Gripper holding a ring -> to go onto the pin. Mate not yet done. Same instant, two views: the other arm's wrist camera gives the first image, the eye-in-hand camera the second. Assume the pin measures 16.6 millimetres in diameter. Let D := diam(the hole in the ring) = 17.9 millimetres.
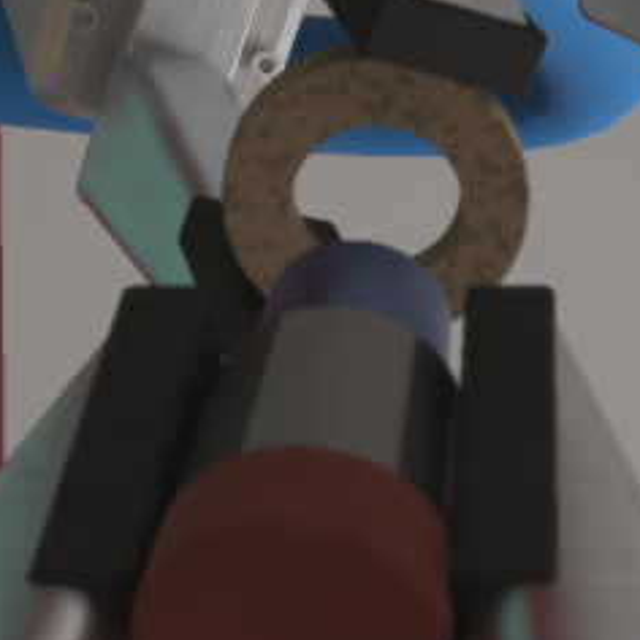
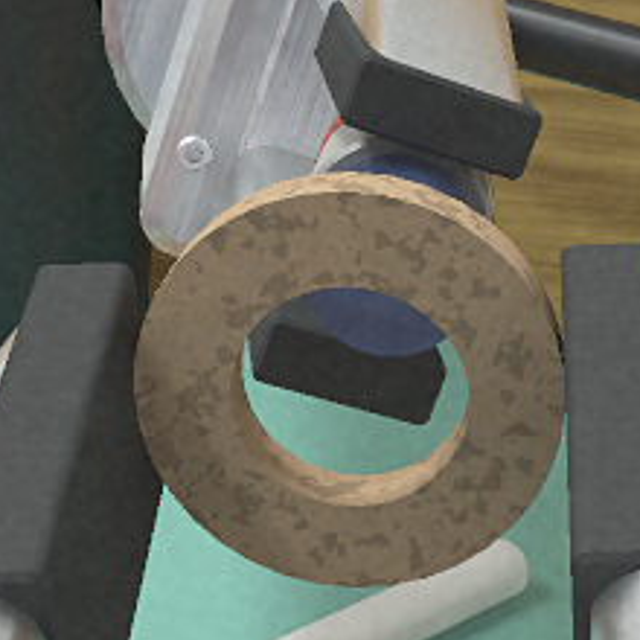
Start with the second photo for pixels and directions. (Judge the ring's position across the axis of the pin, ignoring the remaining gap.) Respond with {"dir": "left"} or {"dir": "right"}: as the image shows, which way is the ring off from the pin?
{"dir": "left"}
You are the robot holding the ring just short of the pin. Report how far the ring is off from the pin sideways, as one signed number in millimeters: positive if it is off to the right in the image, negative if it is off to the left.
-1.5 mm
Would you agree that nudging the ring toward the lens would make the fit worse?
No
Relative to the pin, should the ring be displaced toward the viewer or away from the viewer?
Toward the viewer
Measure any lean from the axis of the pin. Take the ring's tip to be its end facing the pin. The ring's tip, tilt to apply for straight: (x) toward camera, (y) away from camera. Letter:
y
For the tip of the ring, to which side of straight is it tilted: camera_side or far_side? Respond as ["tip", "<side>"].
["tip", "camera_side"]
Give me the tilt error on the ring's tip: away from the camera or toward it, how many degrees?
Toward the camera, 5°
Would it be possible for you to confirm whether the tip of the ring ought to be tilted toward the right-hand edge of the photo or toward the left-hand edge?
It ought to be tilted toward the left-hand edge.
